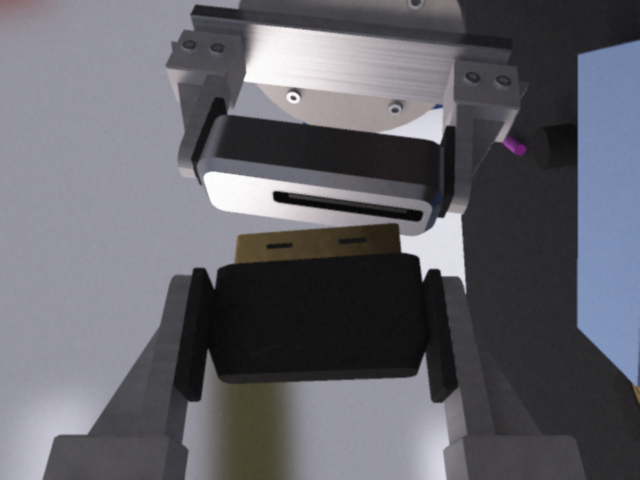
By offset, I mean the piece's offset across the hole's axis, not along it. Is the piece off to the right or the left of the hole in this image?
The left
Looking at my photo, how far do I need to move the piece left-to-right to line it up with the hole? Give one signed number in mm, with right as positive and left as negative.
+5.4 mm
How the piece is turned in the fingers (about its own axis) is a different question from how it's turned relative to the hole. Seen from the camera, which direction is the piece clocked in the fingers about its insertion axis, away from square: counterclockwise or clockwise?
counterclockwise
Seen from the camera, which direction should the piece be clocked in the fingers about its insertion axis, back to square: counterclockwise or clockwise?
clockwise
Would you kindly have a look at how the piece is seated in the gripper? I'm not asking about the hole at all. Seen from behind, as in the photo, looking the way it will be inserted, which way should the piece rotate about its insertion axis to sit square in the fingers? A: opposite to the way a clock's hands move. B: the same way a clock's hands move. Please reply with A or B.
B
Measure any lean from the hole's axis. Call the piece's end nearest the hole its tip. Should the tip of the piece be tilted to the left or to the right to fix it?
The tip should be tilted to the right.
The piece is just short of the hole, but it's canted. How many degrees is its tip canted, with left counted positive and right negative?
+9°
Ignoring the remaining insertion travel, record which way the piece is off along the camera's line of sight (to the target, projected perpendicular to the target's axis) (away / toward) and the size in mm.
Toward, 3.5 mm
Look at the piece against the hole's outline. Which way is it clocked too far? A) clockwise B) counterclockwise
B
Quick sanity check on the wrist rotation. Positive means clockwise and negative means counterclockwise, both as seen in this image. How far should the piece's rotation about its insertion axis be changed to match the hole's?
8°
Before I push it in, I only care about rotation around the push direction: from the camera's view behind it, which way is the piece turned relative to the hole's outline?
Counterclockwise
